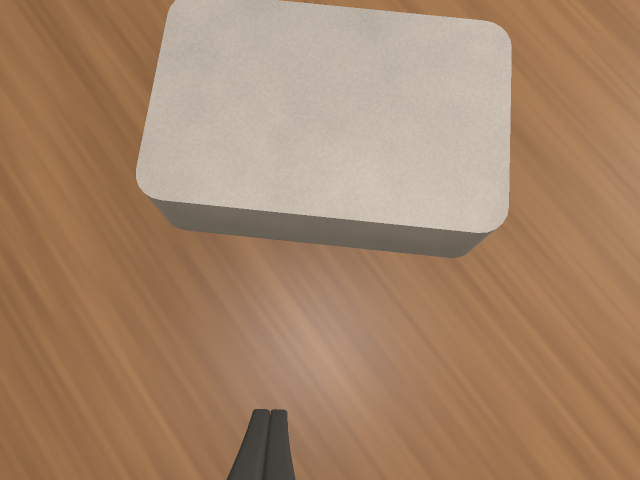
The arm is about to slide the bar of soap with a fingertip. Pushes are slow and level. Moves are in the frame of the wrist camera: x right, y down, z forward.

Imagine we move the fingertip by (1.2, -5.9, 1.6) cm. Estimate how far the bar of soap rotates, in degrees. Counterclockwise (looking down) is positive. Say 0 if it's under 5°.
0
